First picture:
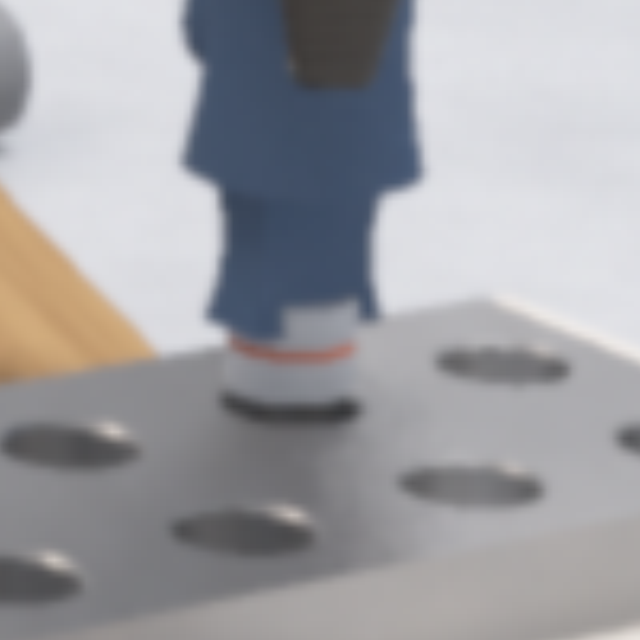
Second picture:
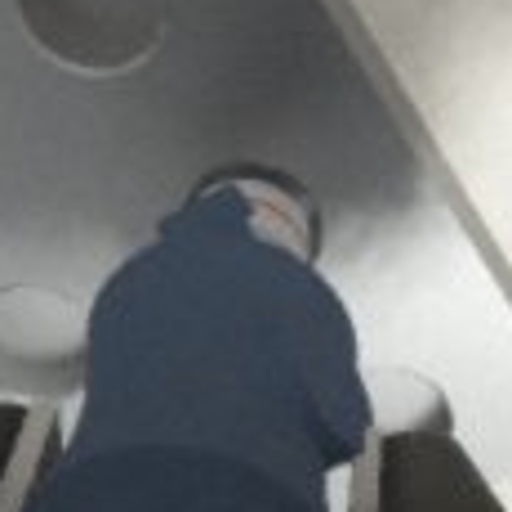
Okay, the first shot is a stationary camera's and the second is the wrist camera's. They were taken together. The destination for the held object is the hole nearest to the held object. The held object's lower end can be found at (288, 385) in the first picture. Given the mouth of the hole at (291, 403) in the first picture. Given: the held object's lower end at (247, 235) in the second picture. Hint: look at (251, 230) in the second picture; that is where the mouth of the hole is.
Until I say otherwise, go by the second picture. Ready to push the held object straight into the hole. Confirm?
Yes. It's lined up and straight, so push it straight in.

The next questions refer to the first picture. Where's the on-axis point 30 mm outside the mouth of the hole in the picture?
(309, 124)

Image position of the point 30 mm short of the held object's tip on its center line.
(305, 106)

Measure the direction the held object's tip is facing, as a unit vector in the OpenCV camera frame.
[-0.02, 0.94, 0.34]

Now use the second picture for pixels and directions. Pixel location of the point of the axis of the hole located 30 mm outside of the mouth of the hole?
(219, 385)

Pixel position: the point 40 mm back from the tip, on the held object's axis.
(201, 459)

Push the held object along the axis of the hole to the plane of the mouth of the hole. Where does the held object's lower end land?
(249, 226)

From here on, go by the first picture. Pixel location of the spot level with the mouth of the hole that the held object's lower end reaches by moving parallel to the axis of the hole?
(287, 404)
